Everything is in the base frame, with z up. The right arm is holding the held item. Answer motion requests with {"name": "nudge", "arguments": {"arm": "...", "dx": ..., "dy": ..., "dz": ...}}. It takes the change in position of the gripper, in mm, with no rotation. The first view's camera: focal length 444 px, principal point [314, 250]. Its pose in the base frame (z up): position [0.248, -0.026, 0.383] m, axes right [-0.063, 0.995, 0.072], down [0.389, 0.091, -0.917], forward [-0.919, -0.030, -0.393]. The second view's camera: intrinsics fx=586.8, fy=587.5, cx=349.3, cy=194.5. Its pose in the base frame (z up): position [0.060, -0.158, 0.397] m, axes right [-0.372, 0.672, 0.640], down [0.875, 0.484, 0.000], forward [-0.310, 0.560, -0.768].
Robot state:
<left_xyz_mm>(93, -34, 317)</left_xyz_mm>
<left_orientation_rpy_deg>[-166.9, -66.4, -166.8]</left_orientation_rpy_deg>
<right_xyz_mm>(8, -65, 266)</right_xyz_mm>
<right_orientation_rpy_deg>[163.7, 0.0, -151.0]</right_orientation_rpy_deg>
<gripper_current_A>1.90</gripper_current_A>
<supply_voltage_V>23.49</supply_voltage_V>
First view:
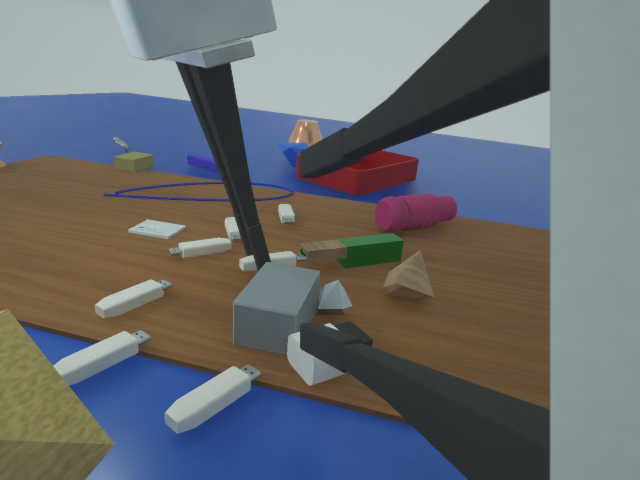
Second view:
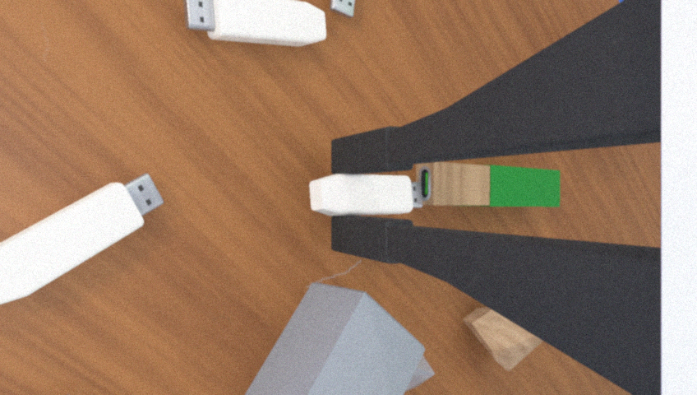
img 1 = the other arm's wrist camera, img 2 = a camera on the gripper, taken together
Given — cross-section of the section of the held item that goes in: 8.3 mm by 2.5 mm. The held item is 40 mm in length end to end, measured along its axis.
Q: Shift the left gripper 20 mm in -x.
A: {"name": "nudge", "arguments": {"arm": "left", "dx": -20, "dy": 0, "dz": 0}}
